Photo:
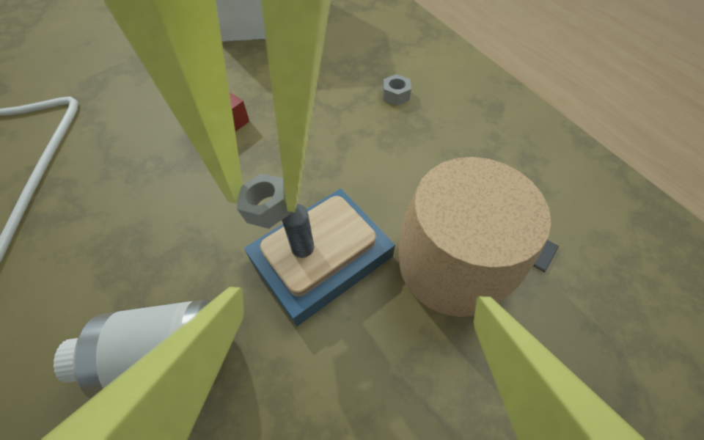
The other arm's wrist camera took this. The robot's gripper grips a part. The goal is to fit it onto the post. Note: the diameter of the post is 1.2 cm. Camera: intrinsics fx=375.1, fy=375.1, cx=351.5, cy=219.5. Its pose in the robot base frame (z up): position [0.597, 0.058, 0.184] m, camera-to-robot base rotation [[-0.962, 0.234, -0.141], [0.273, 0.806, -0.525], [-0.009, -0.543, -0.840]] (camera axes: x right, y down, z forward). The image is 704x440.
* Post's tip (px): (294, 214)
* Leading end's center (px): (269, 208)
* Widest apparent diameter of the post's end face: 27 px
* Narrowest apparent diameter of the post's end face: 22 px
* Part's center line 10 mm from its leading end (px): (260, 193)
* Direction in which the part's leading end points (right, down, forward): [0.17, 0.57, 0.80]
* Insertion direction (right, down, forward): [0.01, 0.54, 0.84]
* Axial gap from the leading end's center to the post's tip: 0.0028 m
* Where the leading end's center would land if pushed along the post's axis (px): (270, 212)
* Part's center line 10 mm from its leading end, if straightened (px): (264, 194)

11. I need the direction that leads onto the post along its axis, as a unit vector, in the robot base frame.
[0.00, 0.00, -1.00]

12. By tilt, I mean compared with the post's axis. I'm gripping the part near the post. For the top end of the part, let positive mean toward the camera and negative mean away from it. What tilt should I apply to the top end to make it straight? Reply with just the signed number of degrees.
5.4

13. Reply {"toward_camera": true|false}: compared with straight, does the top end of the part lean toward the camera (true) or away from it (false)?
{"toward_camera": false}

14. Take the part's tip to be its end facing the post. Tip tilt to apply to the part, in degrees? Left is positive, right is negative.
+8.1°

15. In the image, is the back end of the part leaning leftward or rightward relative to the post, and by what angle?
Leftward, 8.1°

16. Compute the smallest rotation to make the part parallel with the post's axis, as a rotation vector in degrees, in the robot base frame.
[-5, -8, 0]

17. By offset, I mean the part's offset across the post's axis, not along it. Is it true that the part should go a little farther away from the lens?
No

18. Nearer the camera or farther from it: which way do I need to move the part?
Nearer the camera.

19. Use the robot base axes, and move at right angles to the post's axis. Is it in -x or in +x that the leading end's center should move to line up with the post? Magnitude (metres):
-x, 0.0098 m
